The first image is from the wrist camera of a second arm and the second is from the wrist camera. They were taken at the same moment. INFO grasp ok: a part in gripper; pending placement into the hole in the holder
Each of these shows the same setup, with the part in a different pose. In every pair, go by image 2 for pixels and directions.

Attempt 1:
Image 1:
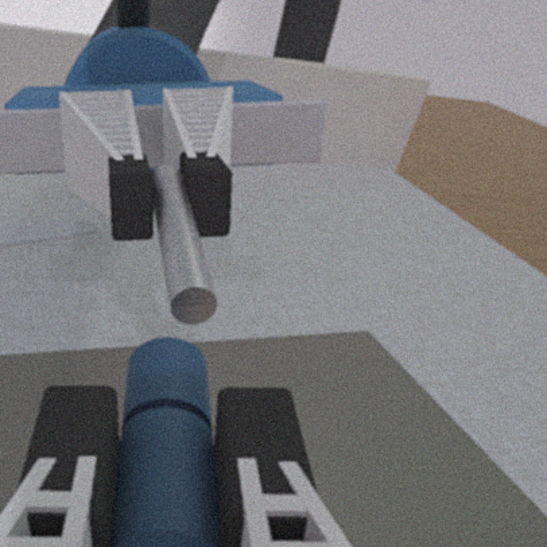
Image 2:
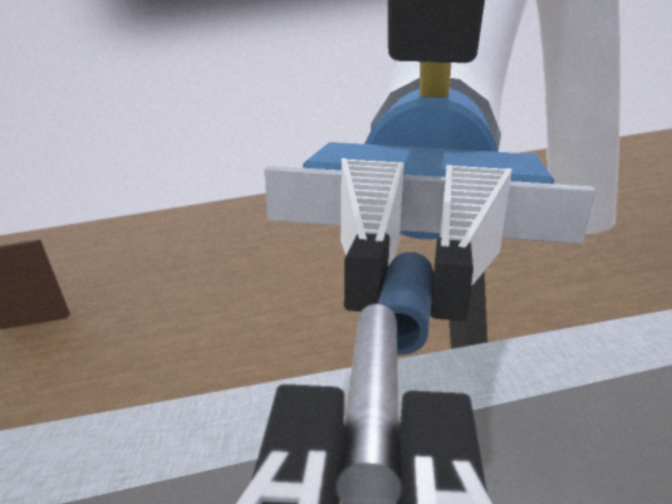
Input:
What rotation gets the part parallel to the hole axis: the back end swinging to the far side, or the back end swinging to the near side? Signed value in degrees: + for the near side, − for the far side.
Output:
-4.4

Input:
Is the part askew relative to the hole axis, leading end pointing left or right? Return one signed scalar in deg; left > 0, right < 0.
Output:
5.3

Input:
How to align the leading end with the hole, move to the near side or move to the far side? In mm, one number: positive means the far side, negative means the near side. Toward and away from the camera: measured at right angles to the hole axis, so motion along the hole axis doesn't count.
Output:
5.6
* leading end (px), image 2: (376, 322)
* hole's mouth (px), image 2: (399, 331)
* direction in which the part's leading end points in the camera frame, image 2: [0.03, -0.39, 0.92]

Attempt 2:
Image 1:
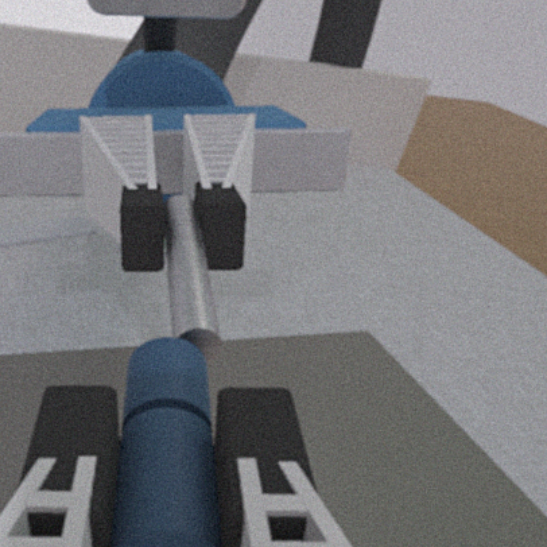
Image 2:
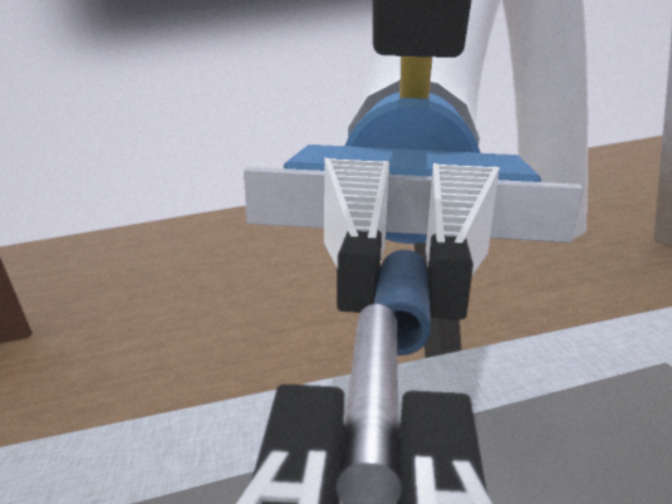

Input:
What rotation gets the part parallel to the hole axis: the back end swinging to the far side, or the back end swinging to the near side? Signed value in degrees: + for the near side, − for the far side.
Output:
-2.2

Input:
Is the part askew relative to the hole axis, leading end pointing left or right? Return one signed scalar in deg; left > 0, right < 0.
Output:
2.6

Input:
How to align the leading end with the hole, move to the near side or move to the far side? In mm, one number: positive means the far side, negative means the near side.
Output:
2.3
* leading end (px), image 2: (376, 322)
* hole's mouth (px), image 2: (400, 330)
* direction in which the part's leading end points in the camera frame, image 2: [0.03, -0.39, 0.92]
